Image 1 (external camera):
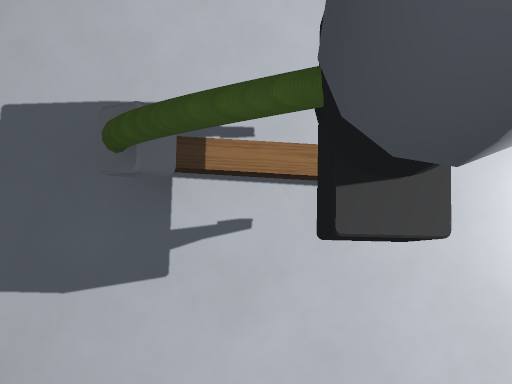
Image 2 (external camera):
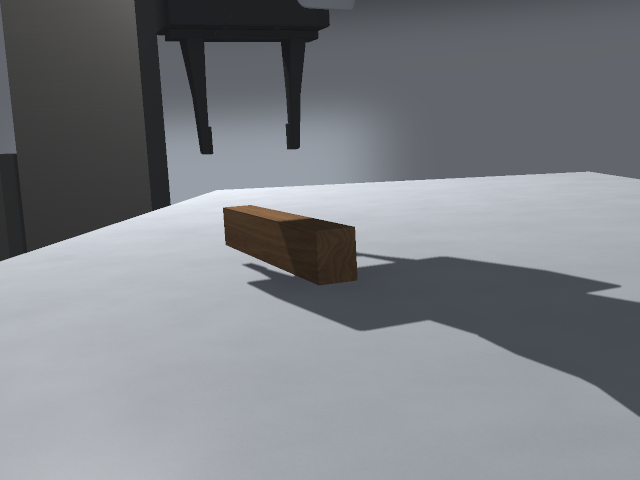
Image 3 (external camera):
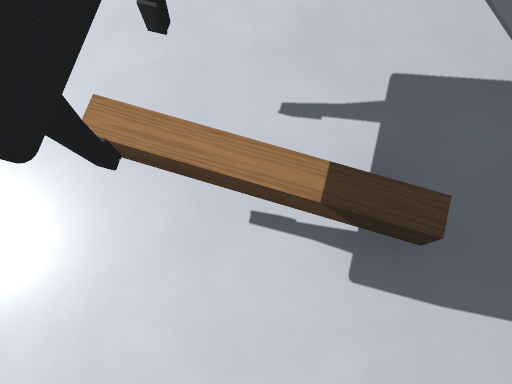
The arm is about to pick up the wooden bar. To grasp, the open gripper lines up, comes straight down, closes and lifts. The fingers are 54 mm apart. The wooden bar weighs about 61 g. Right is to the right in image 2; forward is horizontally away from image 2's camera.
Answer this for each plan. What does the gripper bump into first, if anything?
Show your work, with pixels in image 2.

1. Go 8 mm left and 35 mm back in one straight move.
Path of the gripper's tip: (251, 151) to (233, 153)
Height above the table: 65 mm to 65 mm
Nothing is in the way.
Answer: Nothing
